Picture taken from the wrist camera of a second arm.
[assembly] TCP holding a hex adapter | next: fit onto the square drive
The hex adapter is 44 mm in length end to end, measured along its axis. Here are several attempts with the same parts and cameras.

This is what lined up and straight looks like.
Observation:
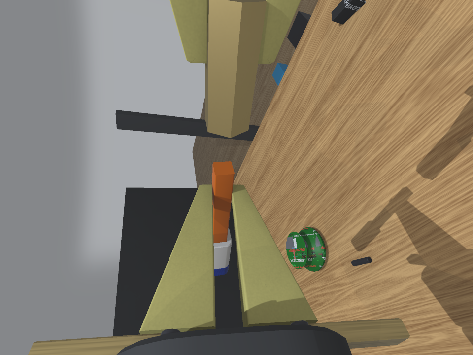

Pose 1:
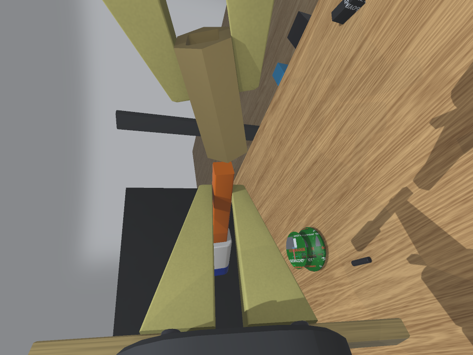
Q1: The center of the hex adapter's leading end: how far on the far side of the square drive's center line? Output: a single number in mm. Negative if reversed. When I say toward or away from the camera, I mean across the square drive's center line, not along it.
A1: -4.7
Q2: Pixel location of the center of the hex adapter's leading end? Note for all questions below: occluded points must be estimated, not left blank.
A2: (227, 147)
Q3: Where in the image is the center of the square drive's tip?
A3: (223, 168)
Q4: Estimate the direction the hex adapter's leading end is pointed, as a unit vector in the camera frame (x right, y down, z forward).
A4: [0.15, 0.67, 0.73]

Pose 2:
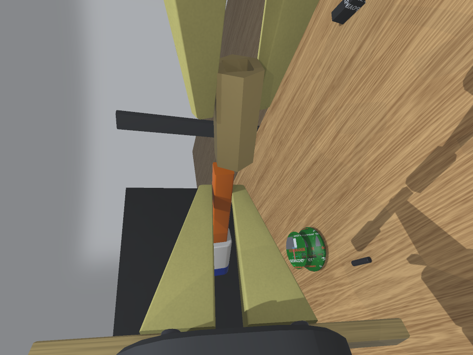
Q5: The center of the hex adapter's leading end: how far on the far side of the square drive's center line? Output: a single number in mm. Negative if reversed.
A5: 1.9
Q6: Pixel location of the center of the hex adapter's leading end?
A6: (233, 158)
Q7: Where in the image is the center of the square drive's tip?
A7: (223, 168)
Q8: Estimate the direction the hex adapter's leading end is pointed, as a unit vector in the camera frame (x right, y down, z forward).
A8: [-0.03, 0.68, 0.73]

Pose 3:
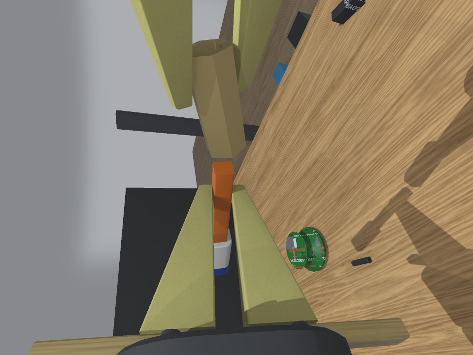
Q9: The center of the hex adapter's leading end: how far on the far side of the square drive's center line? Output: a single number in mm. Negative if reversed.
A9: 4.2
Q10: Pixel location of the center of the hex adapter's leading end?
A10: (226, 146)
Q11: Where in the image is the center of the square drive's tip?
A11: (223, 168)
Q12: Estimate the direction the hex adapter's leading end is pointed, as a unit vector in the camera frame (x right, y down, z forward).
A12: [0.15, 0.70, 0.69]

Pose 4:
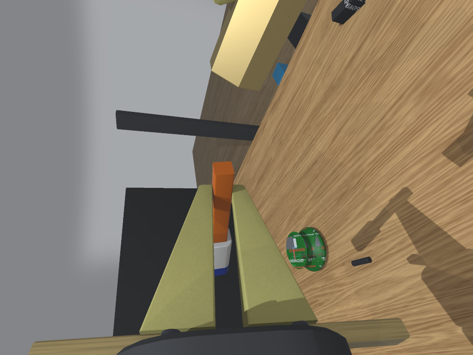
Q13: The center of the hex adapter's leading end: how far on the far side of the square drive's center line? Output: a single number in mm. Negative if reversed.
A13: -8.5
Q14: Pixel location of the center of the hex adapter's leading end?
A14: (234, 76)
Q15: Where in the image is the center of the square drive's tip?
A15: (223, 168)
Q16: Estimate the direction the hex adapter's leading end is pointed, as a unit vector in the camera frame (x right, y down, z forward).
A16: [-0.42, 0.72, 0.56]
